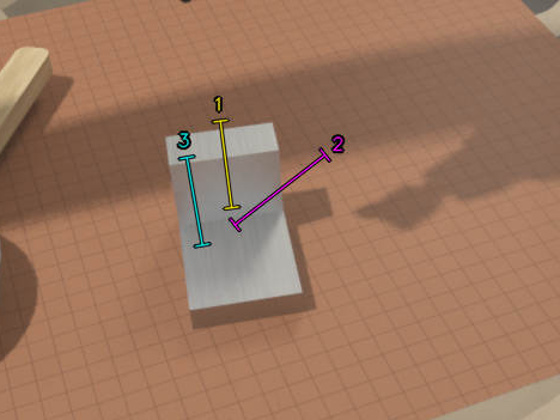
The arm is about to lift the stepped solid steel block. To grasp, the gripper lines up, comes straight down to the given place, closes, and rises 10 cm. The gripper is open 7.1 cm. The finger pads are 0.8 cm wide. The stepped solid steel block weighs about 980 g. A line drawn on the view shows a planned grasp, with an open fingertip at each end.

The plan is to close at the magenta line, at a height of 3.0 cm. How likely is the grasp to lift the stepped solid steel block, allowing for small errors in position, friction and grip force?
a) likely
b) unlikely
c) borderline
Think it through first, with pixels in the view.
Open fingertips: (234, 224) and (324, 155)
Way in: clear.
The fingers overlap it by 2.8 cm from their tips.
They meet a corner or a slope.
That's too steep for friction to hold.
Answer: b
